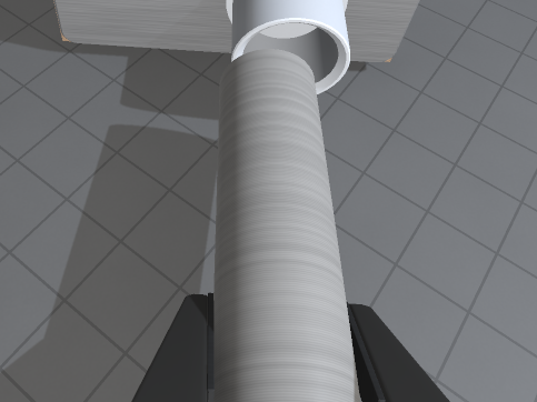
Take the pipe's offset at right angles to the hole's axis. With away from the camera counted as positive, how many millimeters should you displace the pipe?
1.7 mm
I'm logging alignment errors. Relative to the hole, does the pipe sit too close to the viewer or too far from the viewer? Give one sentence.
It sits too close to the viewer.
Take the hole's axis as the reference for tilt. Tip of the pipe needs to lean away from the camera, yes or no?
No
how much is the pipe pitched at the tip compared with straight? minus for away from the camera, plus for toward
-6°
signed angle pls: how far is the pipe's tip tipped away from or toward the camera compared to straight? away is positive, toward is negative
+6°
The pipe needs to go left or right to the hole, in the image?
Right
